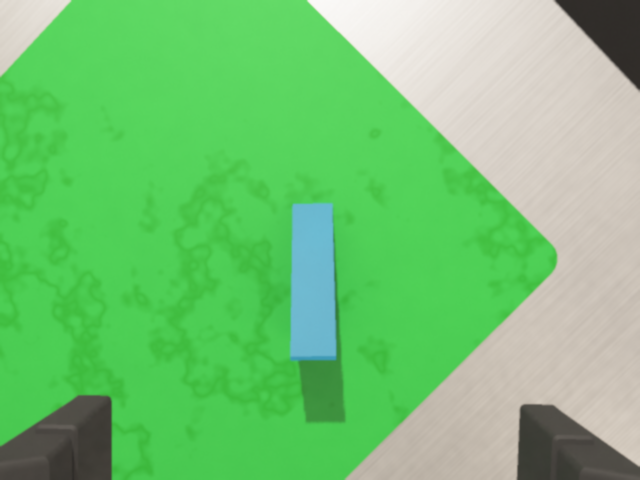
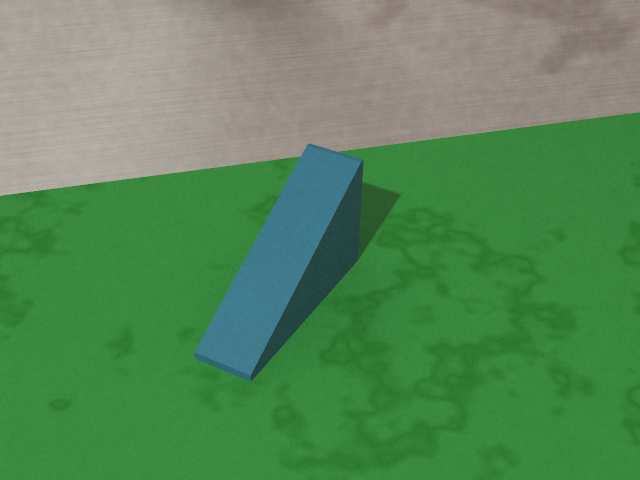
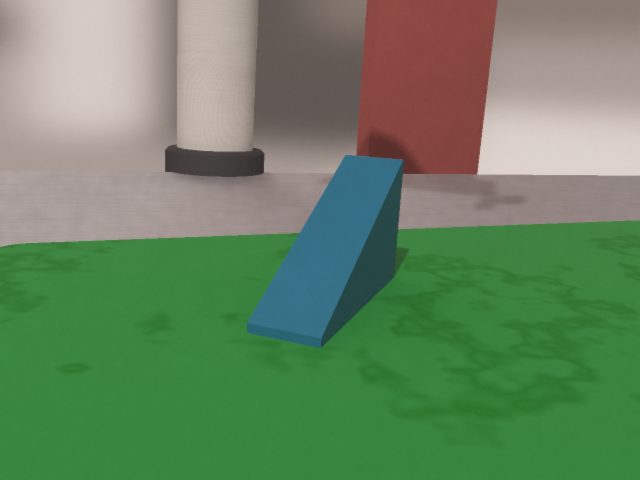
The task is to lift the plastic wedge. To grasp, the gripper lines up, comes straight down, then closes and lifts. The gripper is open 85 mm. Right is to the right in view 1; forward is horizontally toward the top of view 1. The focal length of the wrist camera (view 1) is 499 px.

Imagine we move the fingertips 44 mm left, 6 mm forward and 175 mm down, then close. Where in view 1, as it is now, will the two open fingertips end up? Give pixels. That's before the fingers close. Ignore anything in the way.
[163, 293] and [315, 296]

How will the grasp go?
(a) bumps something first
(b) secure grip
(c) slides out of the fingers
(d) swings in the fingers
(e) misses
a

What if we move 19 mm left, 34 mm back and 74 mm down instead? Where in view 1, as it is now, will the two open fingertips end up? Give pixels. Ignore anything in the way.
[146, 447] and [381, 452]

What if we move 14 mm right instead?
[177, 453] and [581, 461]

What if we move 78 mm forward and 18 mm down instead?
[137, 99] and [493, 107]

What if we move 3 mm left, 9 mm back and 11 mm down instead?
[121, 468] and [484, 475]

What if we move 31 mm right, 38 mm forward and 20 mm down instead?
[269, 262] and [614, 270]
